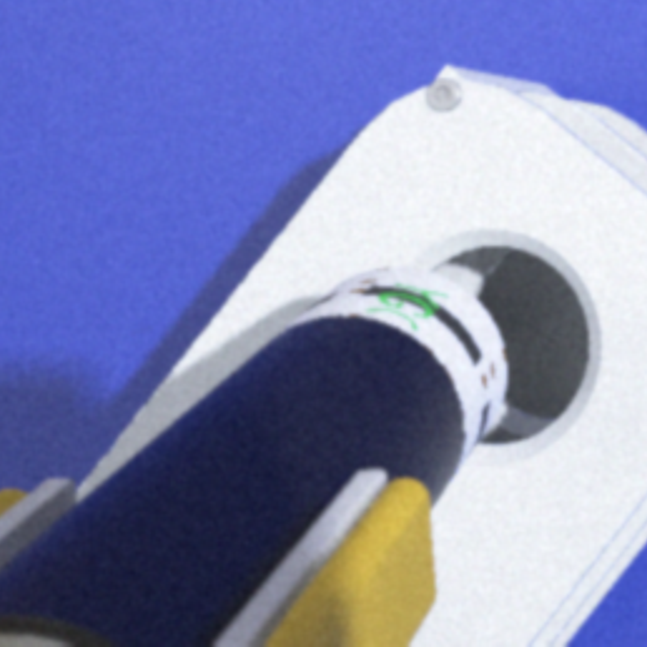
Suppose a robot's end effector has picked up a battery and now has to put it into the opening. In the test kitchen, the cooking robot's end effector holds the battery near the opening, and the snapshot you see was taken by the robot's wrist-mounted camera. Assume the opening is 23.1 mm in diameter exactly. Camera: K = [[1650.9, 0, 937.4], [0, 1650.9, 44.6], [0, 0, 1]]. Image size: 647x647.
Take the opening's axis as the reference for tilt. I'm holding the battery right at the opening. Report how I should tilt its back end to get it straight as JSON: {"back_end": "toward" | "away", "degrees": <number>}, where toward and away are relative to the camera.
{"back_end": "away", "degrees": 1.9}
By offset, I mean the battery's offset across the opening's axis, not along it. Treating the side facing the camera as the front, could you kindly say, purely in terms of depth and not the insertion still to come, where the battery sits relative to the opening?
In front of it
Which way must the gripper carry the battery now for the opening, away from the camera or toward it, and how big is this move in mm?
Away from the camera, 1 mm.
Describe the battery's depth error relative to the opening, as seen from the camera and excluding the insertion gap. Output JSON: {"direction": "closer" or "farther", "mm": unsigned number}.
{"direction": "closer", "mm": 1}
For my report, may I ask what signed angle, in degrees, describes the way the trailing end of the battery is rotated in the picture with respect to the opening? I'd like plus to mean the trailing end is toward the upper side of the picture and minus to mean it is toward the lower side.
-15.0°
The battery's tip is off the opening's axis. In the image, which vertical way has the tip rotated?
Up
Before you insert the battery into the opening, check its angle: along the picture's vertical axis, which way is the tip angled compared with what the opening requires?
Up
